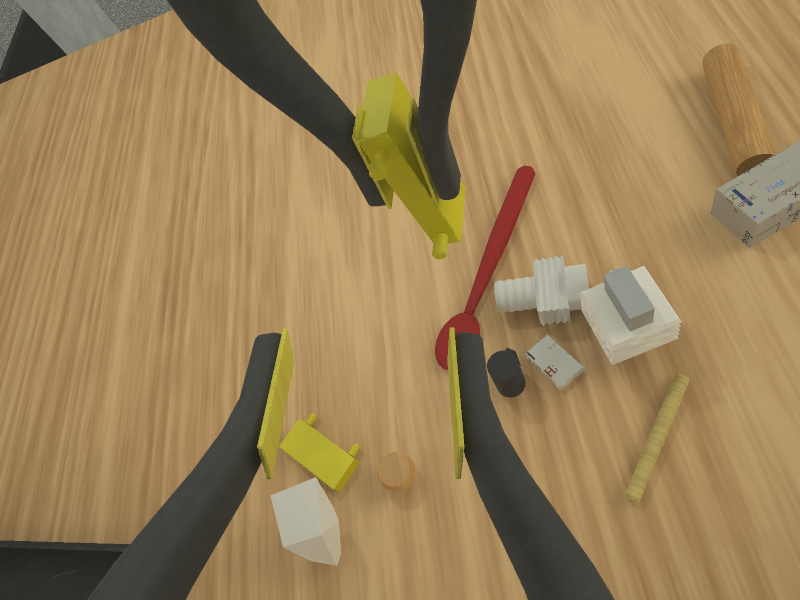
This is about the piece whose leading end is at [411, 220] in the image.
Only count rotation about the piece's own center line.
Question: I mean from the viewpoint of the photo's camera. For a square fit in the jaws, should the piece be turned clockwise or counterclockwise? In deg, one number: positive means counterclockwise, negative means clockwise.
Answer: -10

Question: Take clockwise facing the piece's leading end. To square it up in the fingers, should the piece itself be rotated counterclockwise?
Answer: No

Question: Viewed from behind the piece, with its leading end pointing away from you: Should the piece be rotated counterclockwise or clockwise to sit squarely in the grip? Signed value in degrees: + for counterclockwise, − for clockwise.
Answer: 10
